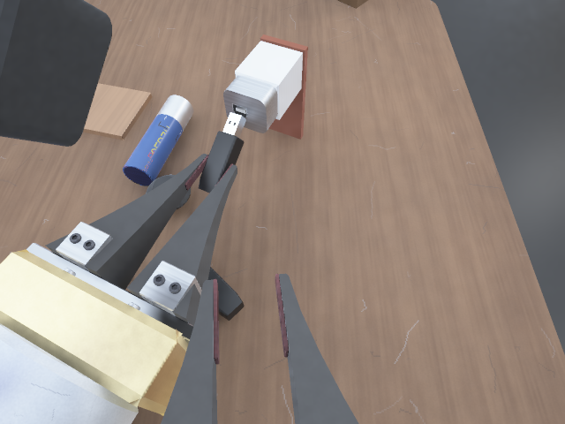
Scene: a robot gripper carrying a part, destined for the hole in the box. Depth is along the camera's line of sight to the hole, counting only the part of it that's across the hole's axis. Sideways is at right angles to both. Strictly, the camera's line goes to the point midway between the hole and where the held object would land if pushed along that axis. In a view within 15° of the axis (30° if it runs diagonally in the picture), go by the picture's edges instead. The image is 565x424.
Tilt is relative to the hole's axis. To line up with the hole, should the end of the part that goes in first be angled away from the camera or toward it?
away
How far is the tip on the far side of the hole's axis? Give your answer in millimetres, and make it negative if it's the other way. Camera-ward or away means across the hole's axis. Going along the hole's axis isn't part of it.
+0.6
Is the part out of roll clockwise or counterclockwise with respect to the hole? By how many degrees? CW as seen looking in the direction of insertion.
Counterclockwise, 11.3 degrees
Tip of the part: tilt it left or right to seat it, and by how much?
Right by 16.2°
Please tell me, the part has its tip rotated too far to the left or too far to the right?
Too far to the left.
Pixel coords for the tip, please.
[239, 116]
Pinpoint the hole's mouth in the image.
[240, 111]
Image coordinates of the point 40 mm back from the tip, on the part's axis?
[213, 182]
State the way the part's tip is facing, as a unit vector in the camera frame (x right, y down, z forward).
[0.37, -0.93, -0.03]
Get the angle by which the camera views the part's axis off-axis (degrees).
80.0 degrees
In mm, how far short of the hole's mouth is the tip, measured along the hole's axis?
2.1 mm
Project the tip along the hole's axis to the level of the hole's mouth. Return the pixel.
[241, 113]
